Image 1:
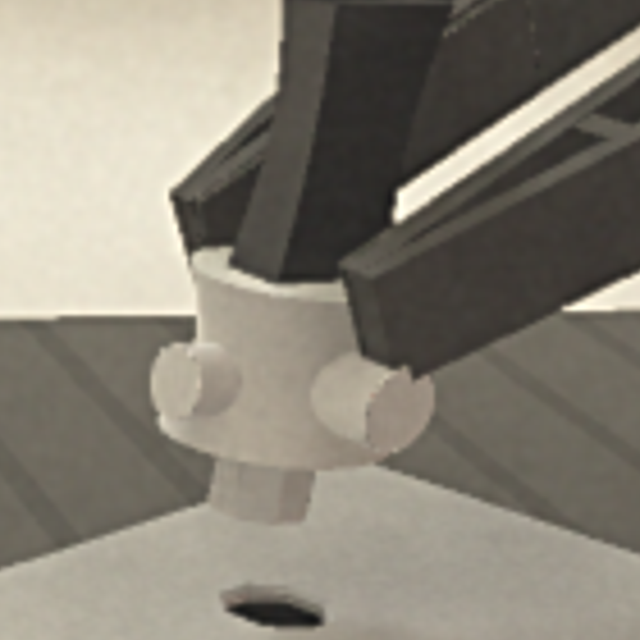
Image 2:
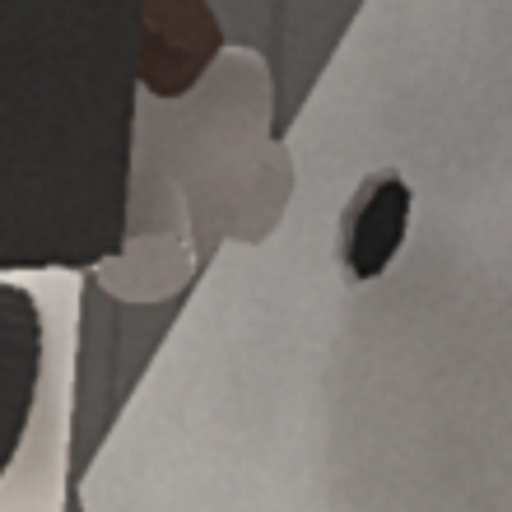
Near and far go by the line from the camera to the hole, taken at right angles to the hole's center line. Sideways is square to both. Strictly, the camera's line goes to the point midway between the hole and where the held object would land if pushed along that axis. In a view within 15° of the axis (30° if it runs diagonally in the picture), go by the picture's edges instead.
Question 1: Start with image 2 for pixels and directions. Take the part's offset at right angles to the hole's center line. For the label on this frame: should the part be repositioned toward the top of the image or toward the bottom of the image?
Top

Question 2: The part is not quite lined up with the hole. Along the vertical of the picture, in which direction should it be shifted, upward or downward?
Upward

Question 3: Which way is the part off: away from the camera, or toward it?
away

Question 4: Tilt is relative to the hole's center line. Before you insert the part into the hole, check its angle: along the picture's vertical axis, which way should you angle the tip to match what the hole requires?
Up

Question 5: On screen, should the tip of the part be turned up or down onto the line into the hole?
up
